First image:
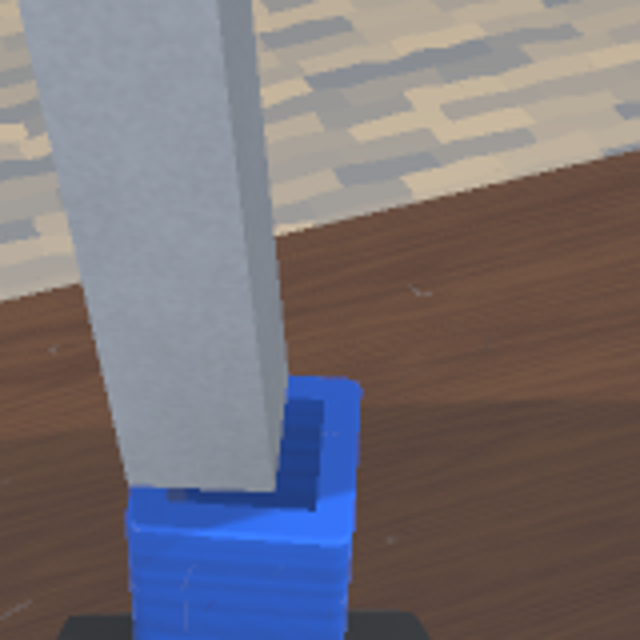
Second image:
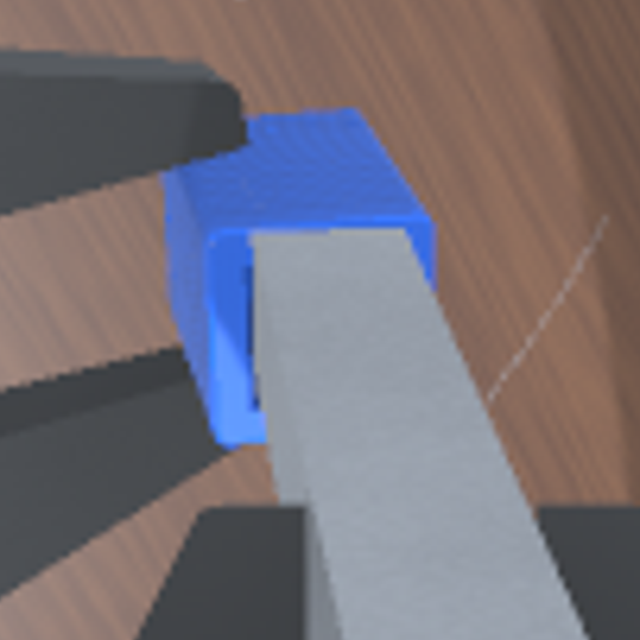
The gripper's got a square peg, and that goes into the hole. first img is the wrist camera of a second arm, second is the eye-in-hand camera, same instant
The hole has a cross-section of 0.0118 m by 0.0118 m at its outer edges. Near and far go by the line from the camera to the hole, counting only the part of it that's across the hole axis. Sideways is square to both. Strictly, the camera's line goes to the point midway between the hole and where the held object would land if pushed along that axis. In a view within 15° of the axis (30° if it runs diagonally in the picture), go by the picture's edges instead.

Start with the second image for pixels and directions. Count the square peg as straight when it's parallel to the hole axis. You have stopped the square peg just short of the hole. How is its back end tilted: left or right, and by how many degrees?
Left, 3°
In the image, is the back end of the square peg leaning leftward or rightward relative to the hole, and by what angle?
Leftward, 3°
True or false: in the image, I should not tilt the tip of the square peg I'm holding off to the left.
False
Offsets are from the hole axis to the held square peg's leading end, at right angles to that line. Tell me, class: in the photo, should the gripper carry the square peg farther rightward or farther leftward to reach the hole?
It should carry it farther leftward.
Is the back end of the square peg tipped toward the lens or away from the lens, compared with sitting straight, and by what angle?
Toward the lens, 6°
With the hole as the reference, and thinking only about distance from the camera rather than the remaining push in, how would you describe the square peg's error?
Closer to the camera than the target
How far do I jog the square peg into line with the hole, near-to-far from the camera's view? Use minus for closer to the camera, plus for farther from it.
+2.6 mm
